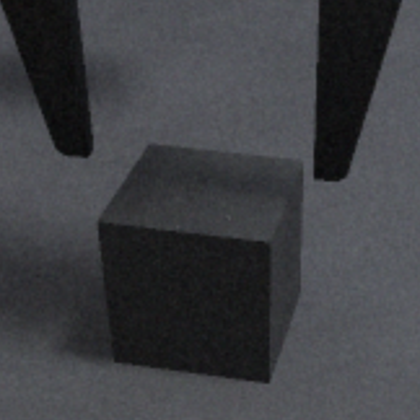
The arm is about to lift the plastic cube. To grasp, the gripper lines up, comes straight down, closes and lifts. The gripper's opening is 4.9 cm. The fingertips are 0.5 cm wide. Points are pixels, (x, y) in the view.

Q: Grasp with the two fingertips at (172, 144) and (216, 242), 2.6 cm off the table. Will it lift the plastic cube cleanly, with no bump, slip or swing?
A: No
